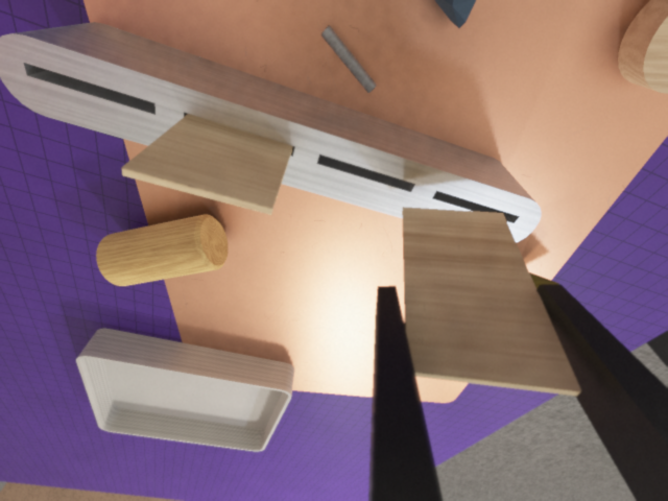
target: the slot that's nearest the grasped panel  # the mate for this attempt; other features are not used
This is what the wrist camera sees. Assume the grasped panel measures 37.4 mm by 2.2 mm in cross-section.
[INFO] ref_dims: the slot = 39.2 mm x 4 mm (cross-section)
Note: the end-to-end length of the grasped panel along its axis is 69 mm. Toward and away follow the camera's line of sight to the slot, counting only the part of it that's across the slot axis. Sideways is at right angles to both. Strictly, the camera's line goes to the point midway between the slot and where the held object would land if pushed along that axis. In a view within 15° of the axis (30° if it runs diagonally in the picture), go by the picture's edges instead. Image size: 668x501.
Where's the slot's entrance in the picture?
x=476, y=207

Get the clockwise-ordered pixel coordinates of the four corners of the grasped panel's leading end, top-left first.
x=402, y=206, x=502, y=212, x=501, y=217, x=402, y=211

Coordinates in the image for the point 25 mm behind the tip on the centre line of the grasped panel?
x=461, y=255

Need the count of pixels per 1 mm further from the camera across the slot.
1.9

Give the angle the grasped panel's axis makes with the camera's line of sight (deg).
35.5

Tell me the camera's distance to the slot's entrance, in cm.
14.4 cm

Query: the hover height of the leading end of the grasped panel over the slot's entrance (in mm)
8.3

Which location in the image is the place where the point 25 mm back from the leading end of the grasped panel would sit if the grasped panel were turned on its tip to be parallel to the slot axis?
x=471, y=253

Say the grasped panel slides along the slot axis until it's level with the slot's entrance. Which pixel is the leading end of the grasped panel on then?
x=446, y=200

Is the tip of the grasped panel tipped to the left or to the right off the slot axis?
right

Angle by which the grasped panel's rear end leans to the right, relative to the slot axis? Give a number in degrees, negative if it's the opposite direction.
-6.6

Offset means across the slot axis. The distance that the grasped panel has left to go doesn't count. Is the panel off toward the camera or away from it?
toward

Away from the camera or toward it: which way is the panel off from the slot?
toward

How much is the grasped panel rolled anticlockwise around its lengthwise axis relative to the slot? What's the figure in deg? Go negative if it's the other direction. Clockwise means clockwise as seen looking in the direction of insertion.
+18.5

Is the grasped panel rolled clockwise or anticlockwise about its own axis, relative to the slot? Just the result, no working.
anticlockwise
